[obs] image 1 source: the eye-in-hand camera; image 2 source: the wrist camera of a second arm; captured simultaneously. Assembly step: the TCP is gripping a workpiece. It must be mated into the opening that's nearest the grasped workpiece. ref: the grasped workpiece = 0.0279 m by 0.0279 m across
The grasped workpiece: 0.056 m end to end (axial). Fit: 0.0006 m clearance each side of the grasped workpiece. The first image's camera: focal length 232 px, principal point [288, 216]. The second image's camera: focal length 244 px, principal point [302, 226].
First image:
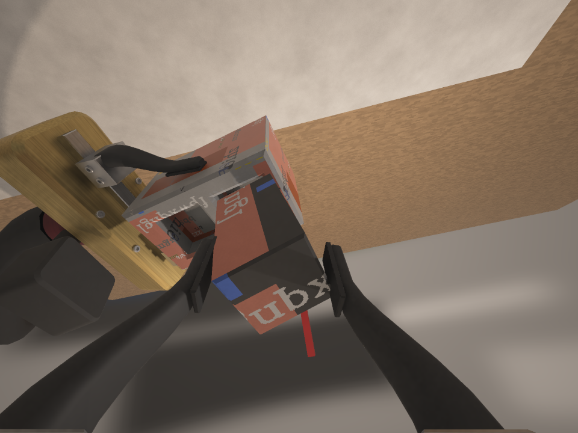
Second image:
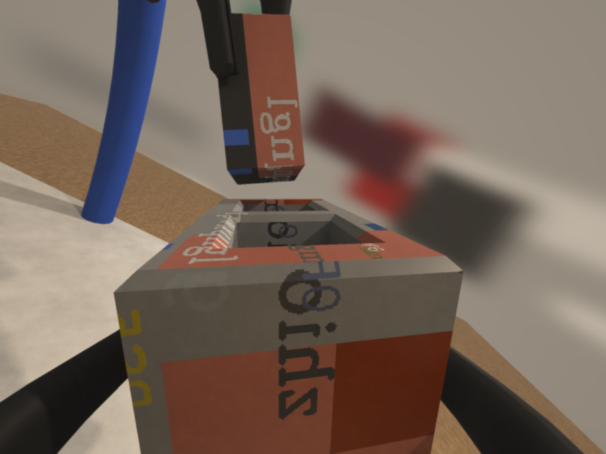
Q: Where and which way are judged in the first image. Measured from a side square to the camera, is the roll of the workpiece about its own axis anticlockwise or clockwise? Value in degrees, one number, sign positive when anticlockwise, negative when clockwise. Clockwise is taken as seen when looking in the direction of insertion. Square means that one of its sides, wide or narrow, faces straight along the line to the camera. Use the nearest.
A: 13
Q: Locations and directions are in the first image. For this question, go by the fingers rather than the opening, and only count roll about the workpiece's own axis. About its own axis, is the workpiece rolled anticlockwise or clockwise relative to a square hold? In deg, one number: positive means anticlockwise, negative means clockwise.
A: 29
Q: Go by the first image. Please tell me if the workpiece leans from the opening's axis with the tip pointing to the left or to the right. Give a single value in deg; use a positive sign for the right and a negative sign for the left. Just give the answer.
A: -8
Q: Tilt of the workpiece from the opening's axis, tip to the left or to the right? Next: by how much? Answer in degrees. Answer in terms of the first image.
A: left, 8°
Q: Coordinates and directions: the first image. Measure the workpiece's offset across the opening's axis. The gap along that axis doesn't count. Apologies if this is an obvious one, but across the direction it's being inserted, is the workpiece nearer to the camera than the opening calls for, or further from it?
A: nearer
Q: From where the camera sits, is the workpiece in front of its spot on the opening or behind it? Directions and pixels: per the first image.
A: in front
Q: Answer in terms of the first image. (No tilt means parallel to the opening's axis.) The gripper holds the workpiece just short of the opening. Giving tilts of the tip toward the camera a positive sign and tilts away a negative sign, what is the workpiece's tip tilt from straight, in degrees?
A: -11°
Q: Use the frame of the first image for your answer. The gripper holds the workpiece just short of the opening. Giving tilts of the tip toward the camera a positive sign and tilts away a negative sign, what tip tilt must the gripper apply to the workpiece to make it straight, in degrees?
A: +11°
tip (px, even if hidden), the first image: [257, 209]
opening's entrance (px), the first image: [250, 209]
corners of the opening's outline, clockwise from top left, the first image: [212, 198], [262, 177], [285, 218], [241, 235]
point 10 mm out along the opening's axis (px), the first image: [249, 220]
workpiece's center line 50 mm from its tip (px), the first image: [276, 276]
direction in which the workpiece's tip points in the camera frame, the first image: [-0.24, -0.45, 0.86]
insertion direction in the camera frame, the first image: [-0.07, -0.60, 0.80]
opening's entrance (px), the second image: [278, 204]
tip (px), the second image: [266, 177]
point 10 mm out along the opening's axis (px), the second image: [278, 179]
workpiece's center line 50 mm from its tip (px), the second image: [254, 56]
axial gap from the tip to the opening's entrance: 10 mm
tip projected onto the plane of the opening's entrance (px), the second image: [267, 202]
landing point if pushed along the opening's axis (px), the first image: [257, 198]
